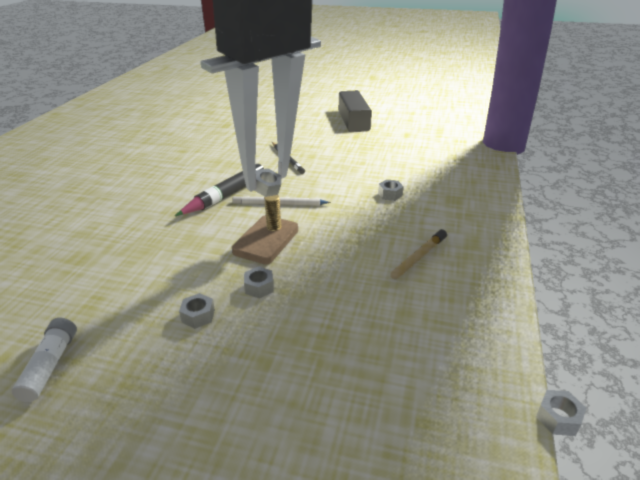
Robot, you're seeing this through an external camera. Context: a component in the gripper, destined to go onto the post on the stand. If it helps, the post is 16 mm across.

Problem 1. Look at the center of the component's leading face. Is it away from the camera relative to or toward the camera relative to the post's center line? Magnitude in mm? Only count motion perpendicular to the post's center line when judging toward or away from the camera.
toward, 4.0 mm
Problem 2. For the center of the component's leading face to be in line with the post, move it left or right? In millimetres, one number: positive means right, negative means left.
+5.7
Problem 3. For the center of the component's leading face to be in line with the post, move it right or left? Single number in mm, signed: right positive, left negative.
+5.7
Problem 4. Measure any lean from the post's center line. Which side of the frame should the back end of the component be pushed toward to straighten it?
Left
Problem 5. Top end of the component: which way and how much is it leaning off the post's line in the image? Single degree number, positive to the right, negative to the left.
17°
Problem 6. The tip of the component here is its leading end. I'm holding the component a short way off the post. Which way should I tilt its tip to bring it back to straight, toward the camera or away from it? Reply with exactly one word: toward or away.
toward
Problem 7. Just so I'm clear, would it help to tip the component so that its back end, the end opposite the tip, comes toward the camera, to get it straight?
No
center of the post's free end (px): (271, 196)
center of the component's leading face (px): (265, 188)
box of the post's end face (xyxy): [264, 193, 278, 200]
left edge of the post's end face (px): (264, 197)
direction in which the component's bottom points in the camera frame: [-0.30, 0.72, 0.62]
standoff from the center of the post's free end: 12.8 mm
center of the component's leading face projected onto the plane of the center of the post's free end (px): (266, 199)
